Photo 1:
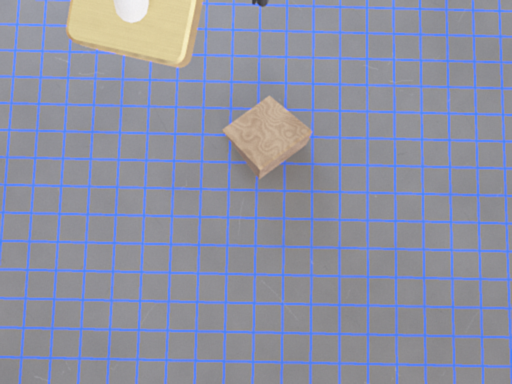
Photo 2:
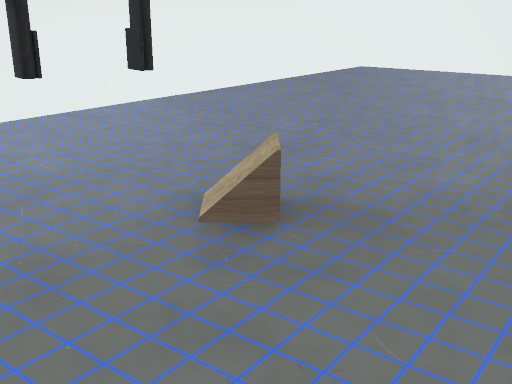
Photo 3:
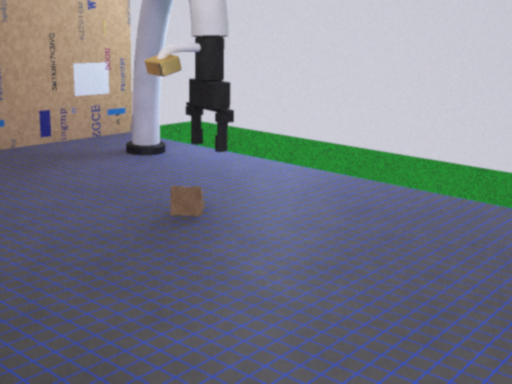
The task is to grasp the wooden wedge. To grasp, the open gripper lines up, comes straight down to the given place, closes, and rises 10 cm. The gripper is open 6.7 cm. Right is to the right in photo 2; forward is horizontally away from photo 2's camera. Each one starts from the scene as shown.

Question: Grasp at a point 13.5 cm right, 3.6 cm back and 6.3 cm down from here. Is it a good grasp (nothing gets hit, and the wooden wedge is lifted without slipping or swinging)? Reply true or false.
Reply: false

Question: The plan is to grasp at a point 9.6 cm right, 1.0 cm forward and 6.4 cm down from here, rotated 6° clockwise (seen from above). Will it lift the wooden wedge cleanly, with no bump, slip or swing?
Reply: No.
